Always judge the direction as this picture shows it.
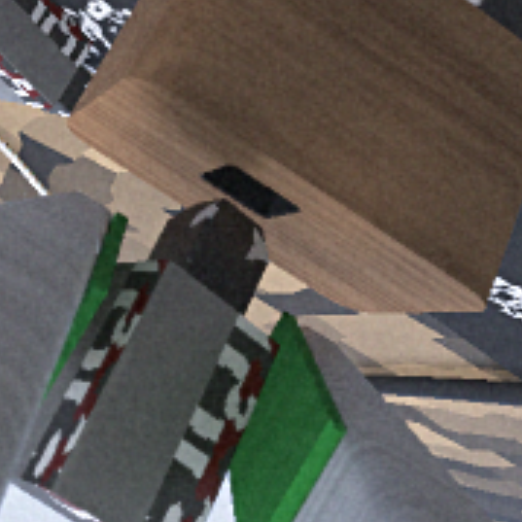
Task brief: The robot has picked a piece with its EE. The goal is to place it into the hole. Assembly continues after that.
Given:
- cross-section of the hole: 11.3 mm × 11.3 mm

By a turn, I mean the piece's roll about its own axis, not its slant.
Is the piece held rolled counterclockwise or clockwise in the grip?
Clockwise
